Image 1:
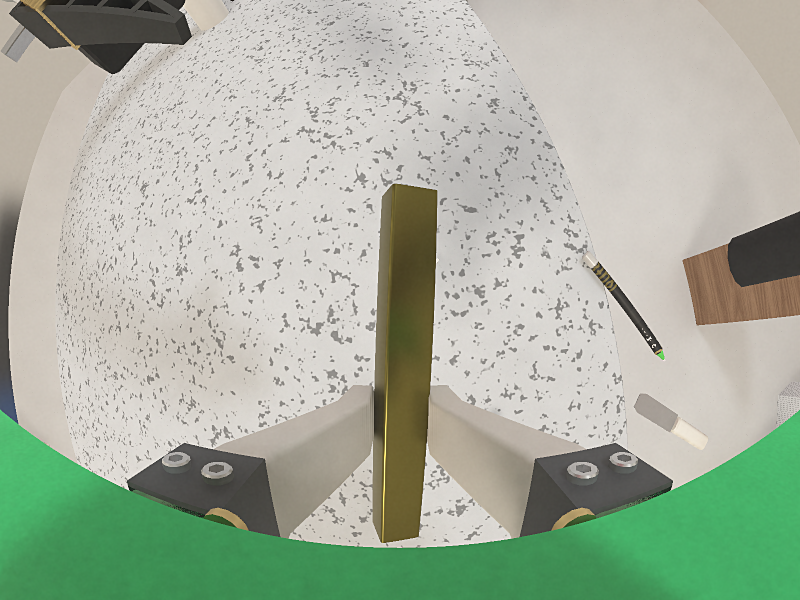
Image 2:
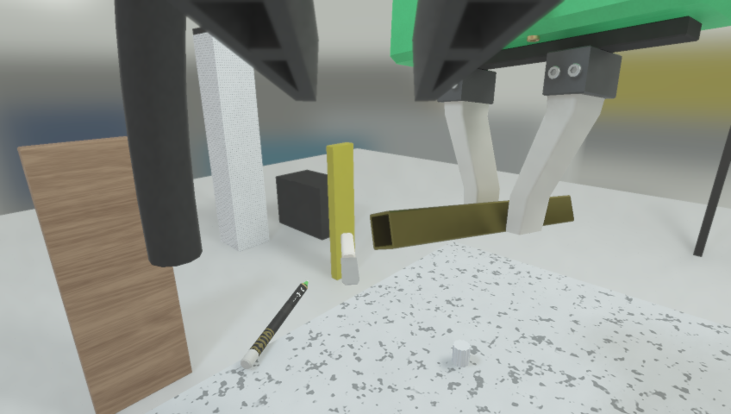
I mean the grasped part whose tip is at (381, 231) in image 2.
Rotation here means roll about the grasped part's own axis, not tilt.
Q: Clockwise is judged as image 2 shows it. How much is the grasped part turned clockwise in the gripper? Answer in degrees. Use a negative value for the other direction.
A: -17
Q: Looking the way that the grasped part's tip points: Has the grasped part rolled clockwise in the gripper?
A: Yes
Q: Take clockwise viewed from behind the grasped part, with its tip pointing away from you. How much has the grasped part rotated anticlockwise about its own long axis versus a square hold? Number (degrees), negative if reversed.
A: -17
